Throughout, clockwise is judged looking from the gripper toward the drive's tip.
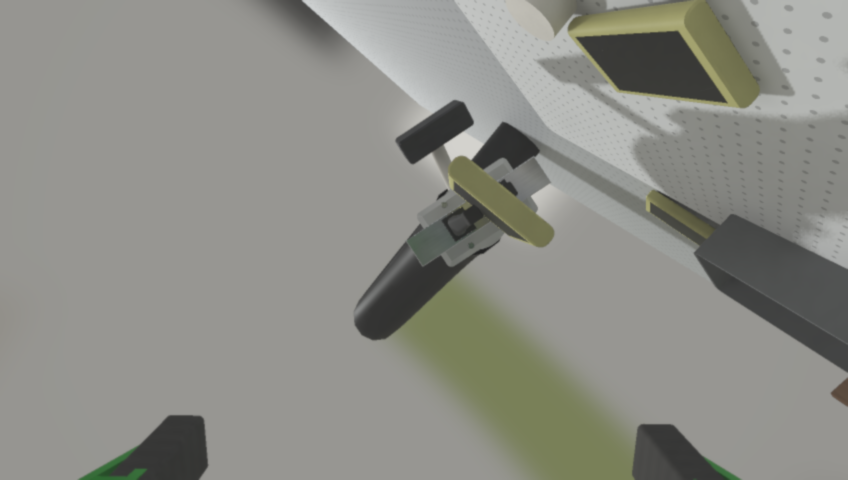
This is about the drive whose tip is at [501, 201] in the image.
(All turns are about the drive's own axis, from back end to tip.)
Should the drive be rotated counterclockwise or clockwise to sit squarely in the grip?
counterclockwise
